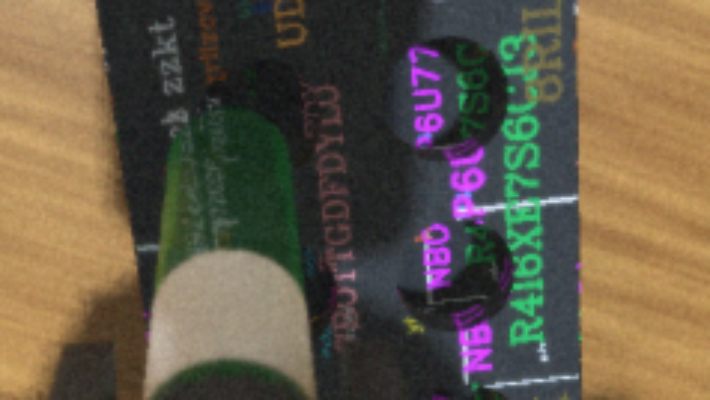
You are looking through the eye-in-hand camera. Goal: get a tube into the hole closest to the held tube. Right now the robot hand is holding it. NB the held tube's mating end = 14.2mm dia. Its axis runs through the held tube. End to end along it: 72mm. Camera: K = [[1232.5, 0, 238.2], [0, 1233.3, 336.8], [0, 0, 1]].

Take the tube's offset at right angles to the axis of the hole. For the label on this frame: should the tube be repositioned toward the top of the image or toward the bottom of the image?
Top

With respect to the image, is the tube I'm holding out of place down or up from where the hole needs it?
down

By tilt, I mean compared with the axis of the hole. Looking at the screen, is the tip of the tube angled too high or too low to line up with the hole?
Too high

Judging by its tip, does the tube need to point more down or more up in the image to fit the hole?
down

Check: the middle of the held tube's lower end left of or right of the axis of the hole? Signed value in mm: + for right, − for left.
-3.7

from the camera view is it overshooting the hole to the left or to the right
to the left

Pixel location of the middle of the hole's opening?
[259, 122]

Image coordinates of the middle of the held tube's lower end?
[229, 161]

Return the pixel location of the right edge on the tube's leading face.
[283, 161]

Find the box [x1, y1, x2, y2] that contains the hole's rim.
[196, 59, 321, 183]

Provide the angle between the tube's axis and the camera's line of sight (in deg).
24 deg

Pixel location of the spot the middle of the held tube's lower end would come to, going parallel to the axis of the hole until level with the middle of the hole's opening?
[228, 146]

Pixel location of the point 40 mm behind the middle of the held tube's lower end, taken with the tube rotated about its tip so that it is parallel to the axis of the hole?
[229, 276]

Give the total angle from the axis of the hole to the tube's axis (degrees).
10 deg
